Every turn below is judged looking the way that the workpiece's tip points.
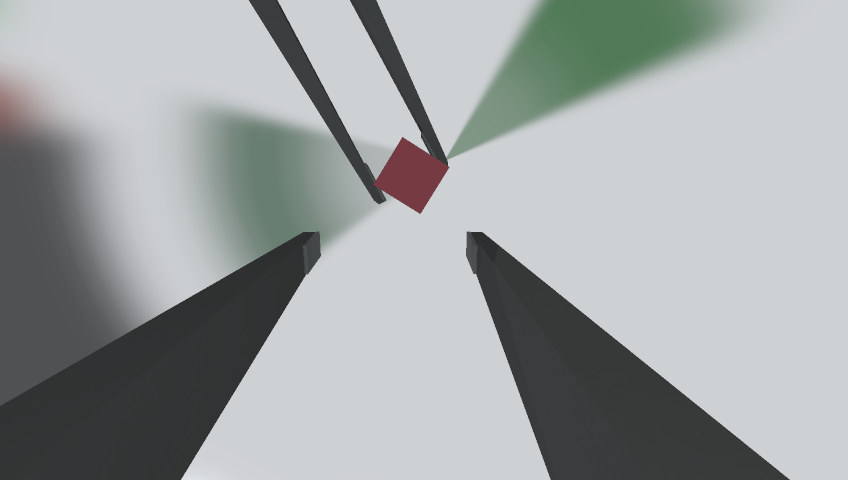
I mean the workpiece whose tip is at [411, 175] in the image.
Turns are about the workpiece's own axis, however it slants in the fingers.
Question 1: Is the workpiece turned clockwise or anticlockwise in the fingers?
clockwise

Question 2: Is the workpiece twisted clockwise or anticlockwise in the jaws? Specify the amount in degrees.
clockwise, 30 degrees
